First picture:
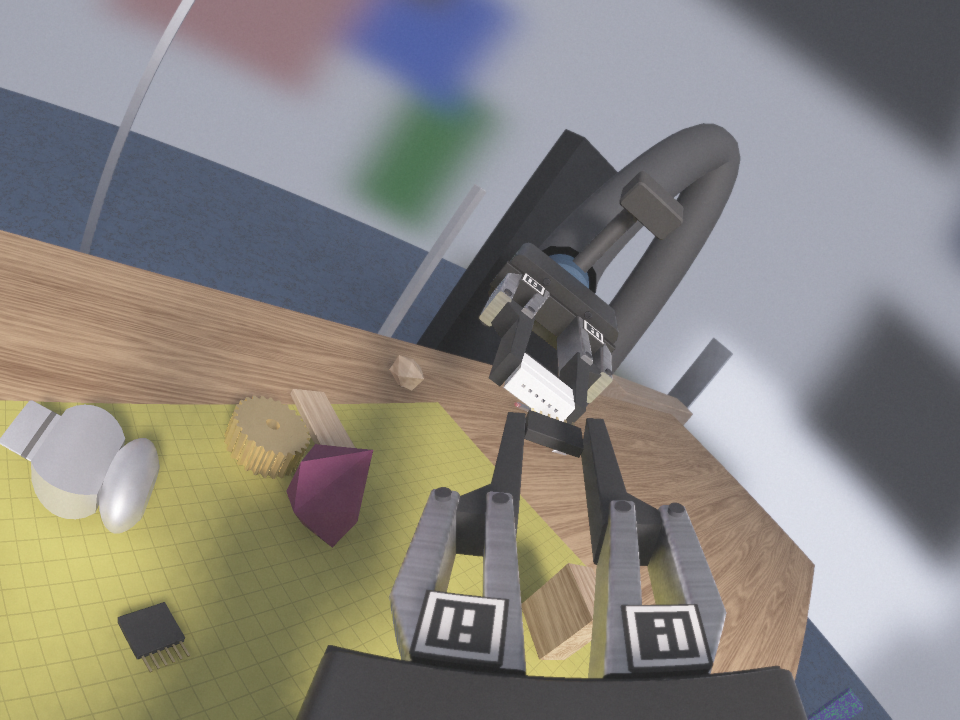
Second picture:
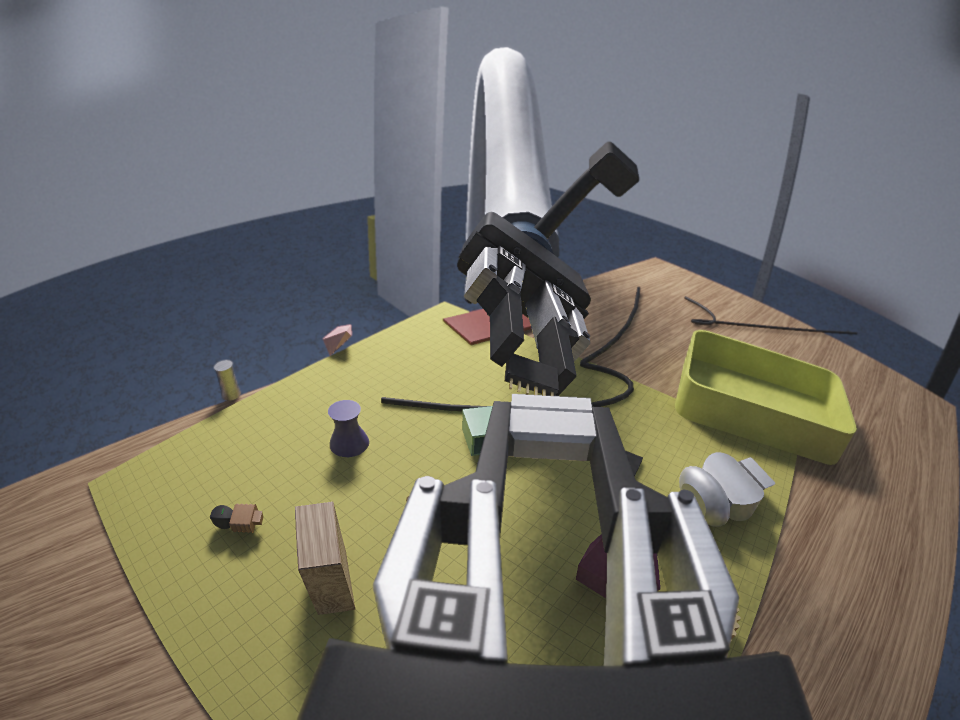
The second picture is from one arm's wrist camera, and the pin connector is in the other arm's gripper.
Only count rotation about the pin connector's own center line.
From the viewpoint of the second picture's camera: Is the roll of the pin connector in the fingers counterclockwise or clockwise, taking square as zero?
Counterclockwise
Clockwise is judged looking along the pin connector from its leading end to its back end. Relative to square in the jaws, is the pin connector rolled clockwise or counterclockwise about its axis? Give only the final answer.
Counterclockwise
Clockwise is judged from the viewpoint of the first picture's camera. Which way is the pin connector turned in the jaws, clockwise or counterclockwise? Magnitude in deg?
16° clockwise
